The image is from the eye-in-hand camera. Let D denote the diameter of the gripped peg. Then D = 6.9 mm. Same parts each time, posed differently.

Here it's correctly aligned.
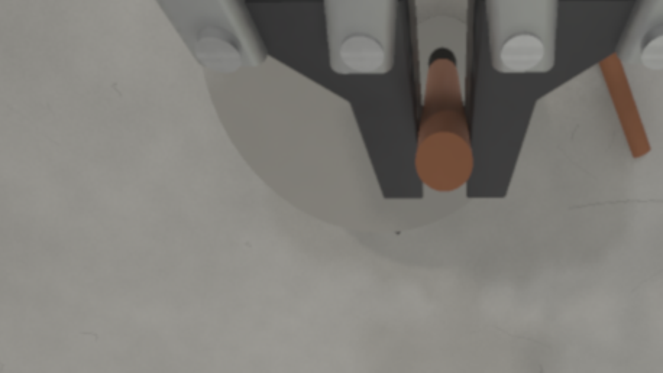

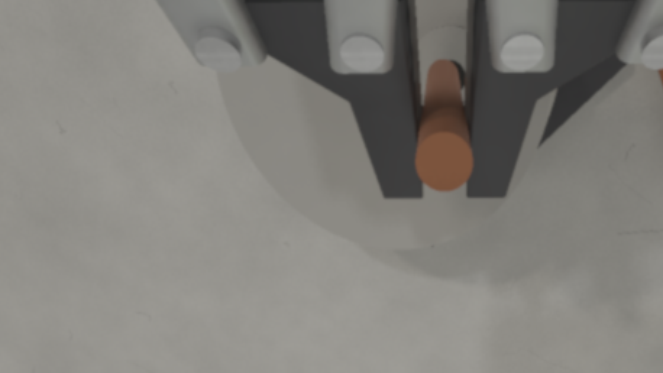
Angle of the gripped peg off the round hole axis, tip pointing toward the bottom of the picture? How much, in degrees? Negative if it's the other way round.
+1

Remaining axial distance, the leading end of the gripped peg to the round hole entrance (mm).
Unclear from nearly end-on: roughly 0 to 12 mm. A side view would help.

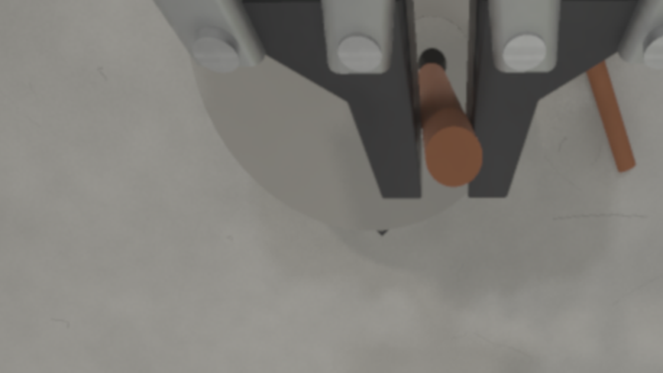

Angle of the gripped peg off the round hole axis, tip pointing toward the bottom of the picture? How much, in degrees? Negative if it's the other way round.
0

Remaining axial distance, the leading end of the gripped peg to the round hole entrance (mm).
Unclear from nearly end-on: roughly 9 to 27 mm. A side view would help.

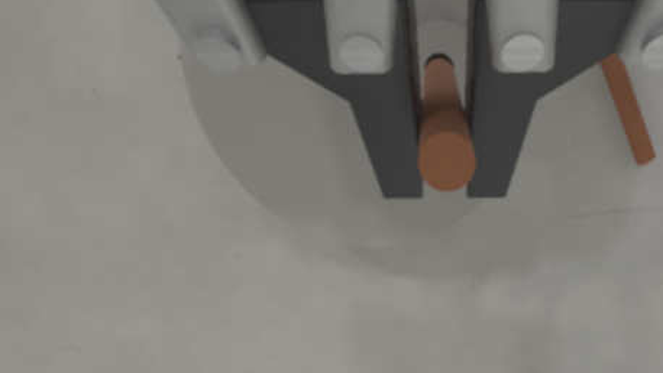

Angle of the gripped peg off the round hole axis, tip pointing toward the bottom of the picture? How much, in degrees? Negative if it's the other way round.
0

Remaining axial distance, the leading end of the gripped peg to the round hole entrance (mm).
Unclear from nearly end-on: roughly 0 to 15 mm. A side view would help.

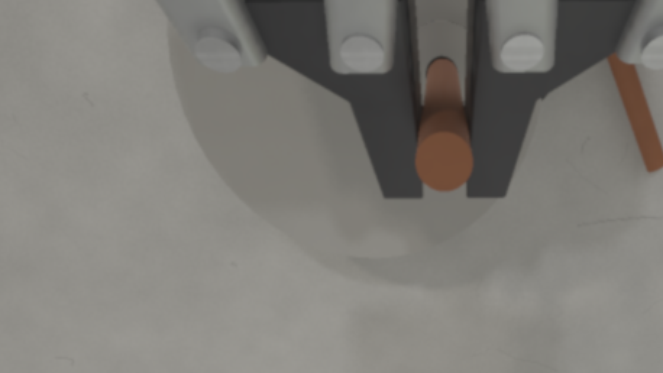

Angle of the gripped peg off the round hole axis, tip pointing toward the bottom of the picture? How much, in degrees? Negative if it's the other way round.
0

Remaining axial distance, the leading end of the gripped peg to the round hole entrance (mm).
Unclear from nearly end-on: roughly 0 to 7 mm. A side view would help.

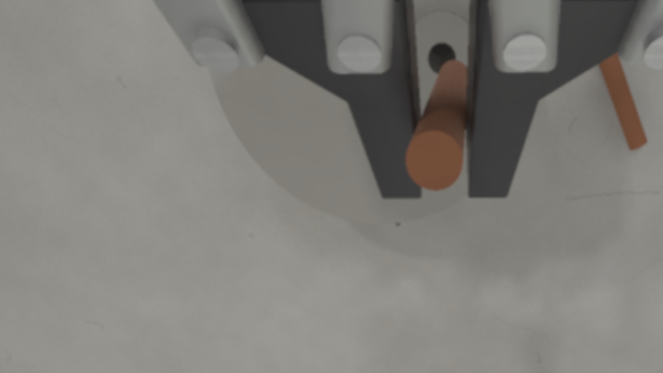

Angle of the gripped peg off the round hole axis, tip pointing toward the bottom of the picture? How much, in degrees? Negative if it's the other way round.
+1

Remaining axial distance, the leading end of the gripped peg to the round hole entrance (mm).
Unclear from nearly end-on: roughly 13 to 31 mm. A side view would help.

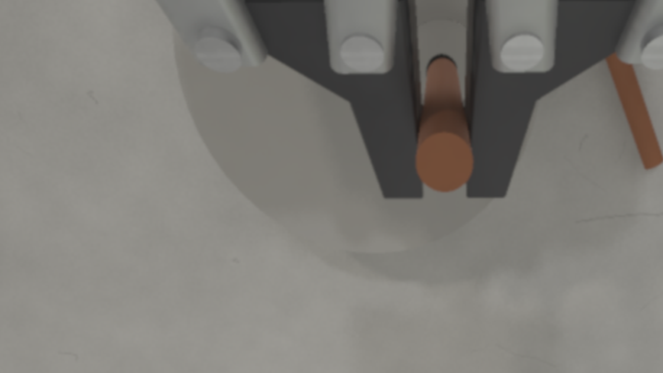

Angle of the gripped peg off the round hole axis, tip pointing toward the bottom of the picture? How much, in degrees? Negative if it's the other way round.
0

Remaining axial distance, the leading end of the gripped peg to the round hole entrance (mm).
Unclear from nearly end-on: roughly 0 to 10 mm. A side view would help.
